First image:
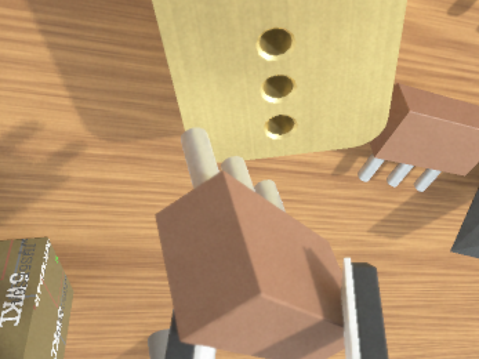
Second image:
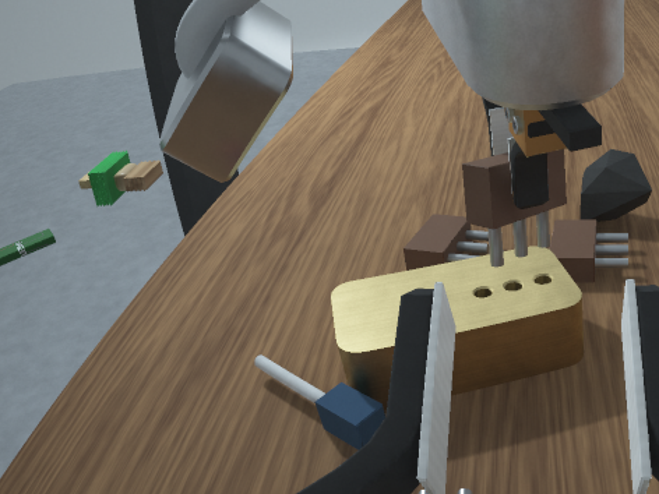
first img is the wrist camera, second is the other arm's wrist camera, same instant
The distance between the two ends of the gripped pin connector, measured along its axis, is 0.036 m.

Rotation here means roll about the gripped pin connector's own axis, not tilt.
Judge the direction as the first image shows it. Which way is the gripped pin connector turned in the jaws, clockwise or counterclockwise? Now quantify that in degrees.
29 degrees counterclockwise
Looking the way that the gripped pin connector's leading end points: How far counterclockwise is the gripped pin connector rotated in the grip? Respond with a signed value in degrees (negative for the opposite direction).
+29
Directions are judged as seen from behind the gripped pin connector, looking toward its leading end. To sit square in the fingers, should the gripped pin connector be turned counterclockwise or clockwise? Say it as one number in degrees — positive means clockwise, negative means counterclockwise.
+29
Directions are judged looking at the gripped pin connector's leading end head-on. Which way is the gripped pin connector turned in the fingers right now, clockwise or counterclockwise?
clockwise
